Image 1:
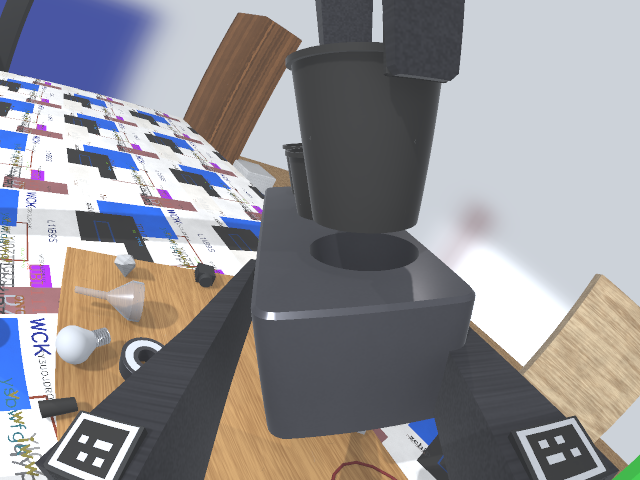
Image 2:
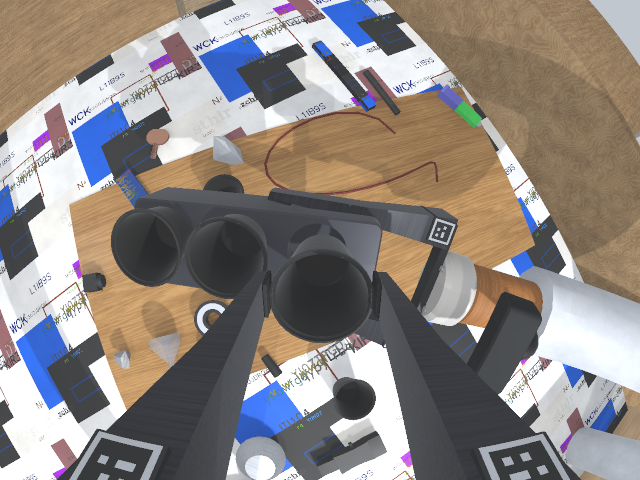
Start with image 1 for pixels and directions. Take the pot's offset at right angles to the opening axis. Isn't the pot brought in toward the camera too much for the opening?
Yes
